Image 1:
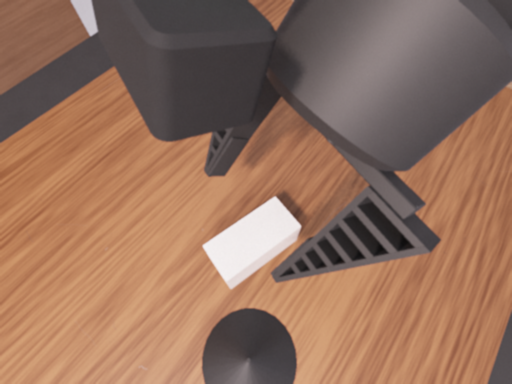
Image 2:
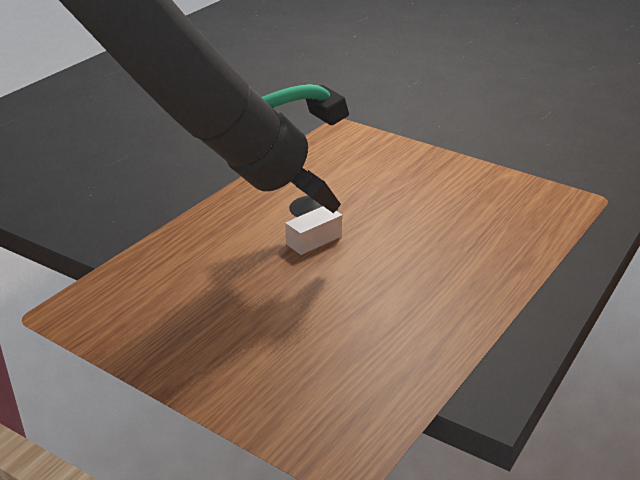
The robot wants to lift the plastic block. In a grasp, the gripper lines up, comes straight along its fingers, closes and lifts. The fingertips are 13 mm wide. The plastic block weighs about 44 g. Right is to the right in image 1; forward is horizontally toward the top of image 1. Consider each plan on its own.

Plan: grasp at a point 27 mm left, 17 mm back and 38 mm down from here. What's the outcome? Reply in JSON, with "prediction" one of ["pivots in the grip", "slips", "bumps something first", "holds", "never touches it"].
{"prediction": "holds"}

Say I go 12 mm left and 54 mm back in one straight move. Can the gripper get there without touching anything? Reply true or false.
true

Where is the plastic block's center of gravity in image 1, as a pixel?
[253, 242]

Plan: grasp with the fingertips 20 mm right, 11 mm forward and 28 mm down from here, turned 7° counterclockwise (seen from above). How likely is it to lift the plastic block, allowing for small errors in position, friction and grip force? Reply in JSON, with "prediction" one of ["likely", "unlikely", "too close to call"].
{"prediction": "unlikely"}

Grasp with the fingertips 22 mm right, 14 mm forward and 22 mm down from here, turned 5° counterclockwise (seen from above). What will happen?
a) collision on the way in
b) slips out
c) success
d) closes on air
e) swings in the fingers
d

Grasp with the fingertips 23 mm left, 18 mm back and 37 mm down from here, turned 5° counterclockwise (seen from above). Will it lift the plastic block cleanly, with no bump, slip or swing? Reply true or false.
true

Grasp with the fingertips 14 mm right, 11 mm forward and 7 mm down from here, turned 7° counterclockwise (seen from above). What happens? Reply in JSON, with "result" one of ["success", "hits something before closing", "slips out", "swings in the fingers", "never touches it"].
{"result": "never touches it"}

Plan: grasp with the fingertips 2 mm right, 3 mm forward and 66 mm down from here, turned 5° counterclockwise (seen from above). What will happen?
A finger hits the table on the way in.
